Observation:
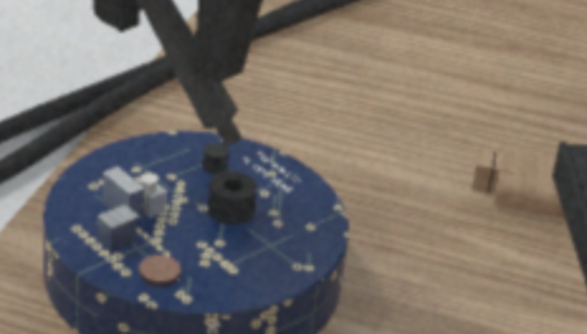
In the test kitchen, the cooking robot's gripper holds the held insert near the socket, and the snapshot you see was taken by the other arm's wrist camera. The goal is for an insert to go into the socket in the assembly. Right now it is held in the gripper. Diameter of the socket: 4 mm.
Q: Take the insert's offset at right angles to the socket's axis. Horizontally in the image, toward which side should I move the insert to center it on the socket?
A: The right.

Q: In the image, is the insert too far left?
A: Yes

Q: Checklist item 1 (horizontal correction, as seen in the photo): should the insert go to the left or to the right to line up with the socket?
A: Right

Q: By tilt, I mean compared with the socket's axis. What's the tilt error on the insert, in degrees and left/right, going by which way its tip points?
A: 33° right

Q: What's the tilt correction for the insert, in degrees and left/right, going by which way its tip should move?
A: 33° left

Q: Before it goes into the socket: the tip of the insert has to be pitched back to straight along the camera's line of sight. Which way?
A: Away from the lens
